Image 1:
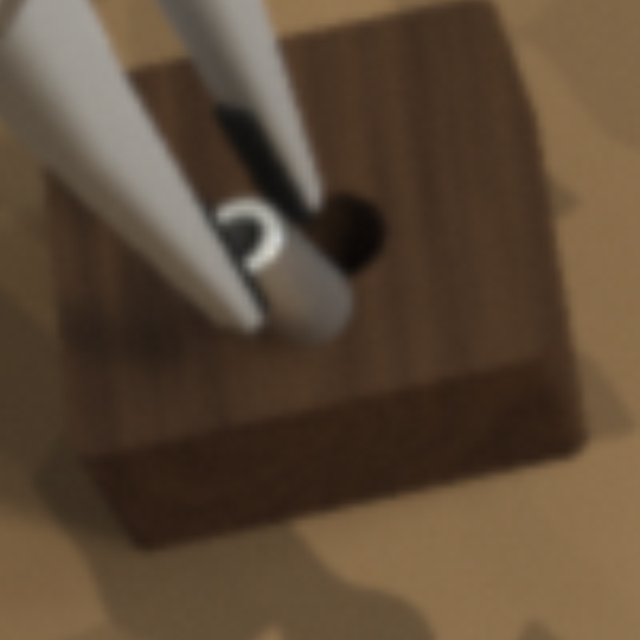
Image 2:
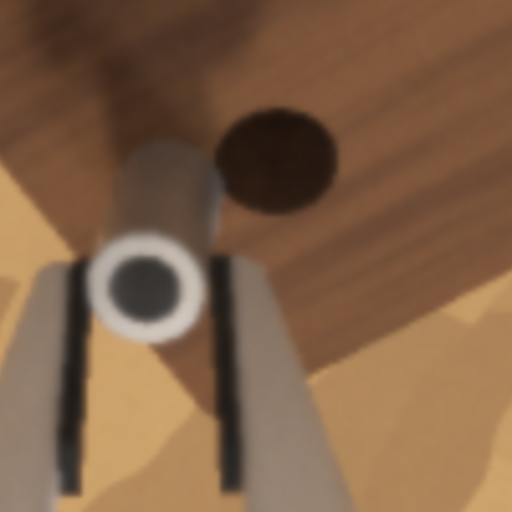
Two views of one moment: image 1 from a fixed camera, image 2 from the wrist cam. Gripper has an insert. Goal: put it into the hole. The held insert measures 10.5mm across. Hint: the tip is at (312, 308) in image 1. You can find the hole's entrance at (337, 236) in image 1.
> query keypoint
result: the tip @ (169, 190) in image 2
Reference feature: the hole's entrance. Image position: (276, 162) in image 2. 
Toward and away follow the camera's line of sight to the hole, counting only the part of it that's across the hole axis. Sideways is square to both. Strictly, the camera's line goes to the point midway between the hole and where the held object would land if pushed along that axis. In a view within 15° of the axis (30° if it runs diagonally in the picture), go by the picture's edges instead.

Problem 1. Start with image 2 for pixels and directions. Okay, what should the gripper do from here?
Swing the insert's tail end 5° to the right and 10° further from the camera, pivoting on its tip. Move the insert 10.6 mm to the right and 1.5 mm nearer to the camera. Then slide it straight in.
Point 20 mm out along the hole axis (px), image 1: (303, 163)
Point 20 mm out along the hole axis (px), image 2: (290, 281)
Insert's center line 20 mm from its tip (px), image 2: (147, 279)
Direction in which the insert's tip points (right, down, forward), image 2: [0.10, -0.26, 0.96]
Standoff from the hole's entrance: 1.5 mm
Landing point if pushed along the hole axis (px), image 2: (169, 181)
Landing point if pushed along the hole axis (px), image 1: (314, 313)

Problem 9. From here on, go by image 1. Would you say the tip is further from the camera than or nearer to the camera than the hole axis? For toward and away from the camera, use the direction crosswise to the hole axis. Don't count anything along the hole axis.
Nearer

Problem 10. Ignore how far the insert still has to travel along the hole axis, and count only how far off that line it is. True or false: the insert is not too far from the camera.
True

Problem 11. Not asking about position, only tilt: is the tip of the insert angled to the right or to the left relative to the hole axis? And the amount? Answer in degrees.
Right, 11°

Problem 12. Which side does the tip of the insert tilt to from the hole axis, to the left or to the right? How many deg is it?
Right, 11°

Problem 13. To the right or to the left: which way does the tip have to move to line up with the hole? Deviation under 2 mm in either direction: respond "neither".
Right
